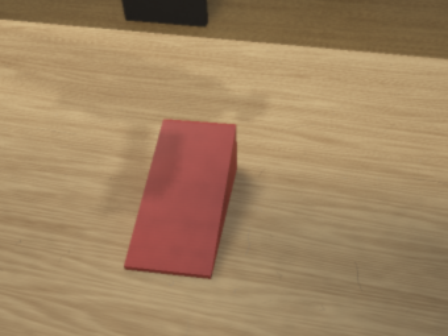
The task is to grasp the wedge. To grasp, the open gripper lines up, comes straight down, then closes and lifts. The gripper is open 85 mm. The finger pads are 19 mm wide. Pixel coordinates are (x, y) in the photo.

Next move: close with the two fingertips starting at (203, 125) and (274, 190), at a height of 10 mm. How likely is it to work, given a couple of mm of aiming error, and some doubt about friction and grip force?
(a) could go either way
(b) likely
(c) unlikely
c
